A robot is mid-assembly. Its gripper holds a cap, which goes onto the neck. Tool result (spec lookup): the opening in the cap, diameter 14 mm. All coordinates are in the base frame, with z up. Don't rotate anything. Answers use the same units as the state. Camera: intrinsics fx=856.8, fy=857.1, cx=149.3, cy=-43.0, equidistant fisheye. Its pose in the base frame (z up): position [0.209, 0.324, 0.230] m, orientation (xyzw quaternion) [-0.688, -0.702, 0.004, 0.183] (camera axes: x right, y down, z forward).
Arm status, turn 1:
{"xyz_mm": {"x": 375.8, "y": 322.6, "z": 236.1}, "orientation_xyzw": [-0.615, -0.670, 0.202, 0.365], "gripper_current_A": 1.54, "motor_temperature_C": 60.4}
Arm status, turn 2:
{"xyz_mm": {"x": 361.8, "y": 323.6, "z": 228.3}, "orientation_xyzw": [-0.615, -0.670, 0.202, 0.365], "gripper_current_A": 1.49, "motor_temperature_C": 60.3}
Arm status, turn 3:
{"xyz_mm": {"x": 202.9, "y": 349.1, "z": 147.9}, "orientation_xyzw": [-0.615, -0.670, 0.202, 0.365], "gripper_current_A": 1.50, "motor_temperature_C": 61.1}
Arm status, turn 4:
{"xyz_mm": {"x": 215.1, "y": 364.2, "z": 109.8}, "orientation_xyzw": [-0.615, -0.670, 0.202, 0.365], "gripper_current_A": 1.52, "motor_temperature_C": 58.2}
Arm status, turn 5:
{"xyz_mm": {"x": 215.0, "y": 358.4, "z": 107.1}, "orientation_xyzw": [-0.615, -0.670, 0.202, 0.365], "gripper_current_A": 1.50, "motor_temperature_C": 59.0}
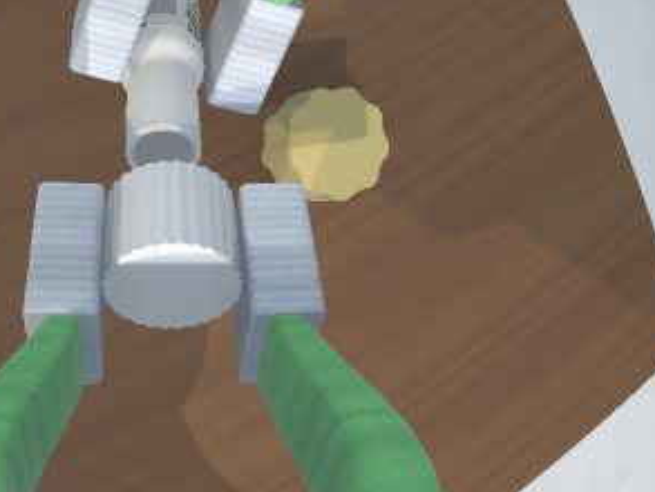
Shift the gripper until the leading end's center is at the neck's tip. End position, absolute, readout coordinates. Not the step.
{"x": 206.8, "y": 359.9, "z": 98.5}
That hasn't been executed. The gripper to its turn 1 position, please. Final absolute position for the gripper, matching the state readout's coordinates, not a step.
{"x": 375.8, "y": 322.6, "z": 236.1}
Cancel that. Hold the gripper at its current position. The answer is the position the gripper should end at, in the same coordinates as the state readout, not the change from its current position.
{"x": 215.0, "y": 358.4, "z": 107.1}
